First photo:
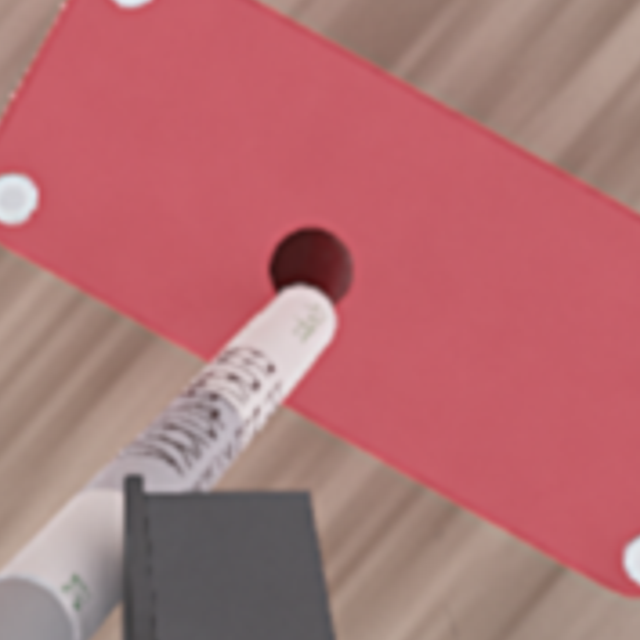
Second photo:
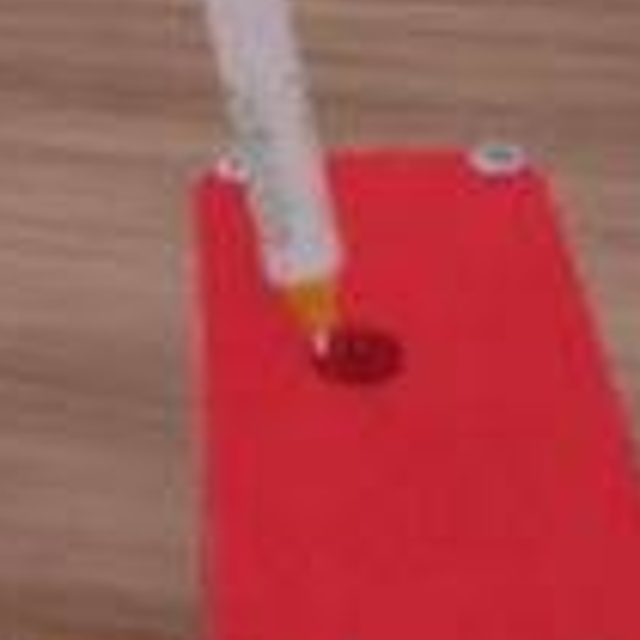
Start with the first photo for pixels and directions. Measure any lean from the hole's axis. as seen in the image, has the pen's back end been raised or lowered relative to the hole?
it's been lowered.
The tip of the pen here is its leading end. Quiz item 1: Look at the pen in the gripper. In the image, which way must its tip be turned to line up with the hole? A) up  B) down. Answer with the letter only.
B
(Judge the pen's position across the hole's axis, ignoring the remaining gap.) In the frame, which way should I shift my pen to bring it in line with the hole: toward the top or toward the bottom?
top
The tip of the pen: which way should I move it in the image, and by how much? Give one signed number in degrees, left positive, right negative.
16°
